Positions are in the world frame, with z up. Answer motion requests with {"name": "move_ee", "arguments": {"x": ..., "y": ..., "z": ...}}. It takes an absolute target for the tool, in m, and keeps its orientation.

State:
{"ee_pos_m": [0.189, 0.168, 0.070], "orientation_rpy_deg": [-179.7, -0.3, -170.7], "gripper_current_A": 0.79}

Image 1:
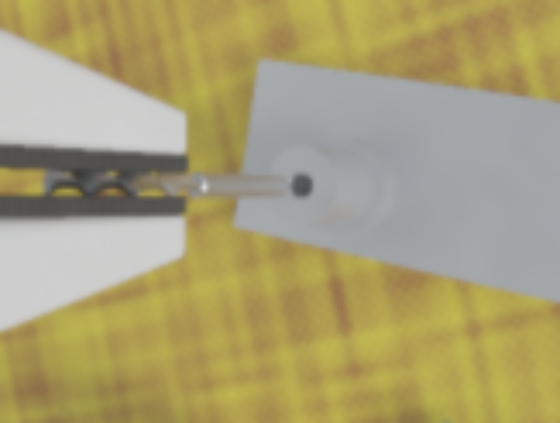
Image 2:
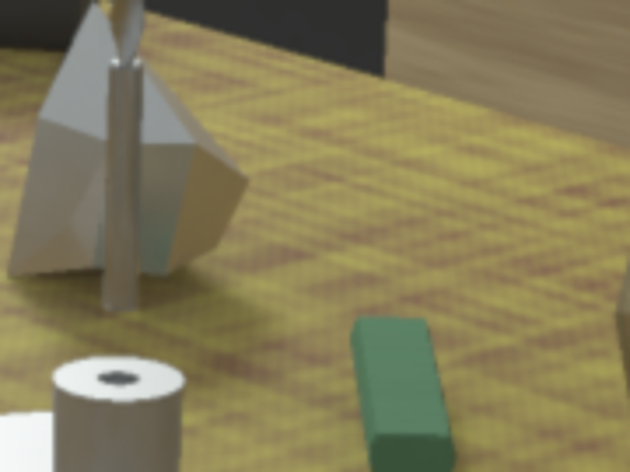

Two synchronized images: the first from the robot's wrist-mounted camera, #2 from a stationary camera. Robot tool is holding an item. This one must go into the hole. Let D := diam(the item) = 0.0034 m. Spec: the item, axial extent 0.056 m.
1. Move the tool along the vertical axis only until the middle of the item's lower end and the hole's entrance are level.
{"name": "move_ee", "arguments": {"x": 0.189, "y": 0.168, "z": 0.063}}
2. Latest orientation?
[-179.7, -0.3, -170.7]
